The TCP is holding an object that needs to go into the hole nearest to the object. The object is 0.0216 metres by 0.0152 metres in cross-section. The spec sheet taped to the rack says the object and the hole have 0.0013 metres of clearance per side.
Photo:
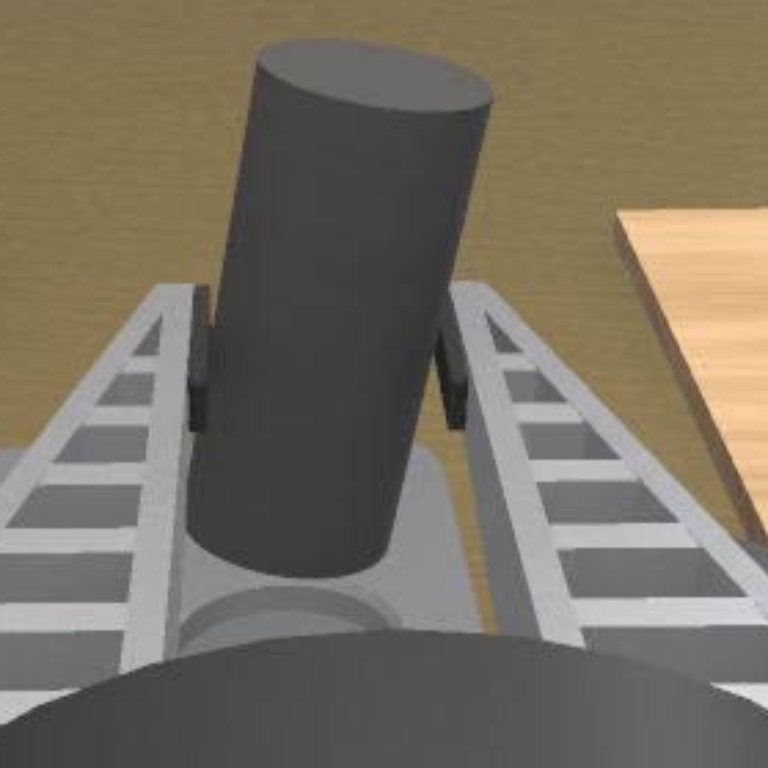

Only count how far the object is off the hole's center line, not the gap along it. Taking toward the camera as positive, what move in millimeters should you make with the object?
-4 mm

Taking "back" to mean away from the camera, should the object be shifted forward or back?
back

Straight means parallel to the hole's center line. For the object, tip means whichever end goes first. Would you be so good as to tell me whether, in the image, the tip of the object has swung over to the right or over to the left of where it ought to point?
It has swung 9° over to the left.

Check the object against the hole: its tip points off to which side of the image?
Left

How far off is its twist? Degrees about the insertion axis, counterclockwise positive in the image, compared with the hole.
-2

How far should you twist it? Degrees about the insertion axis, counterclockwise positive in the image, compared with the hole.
+2

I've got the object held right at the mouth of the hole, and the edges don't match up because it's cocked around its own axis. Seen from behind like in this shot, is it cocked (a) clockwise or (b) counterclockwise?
a
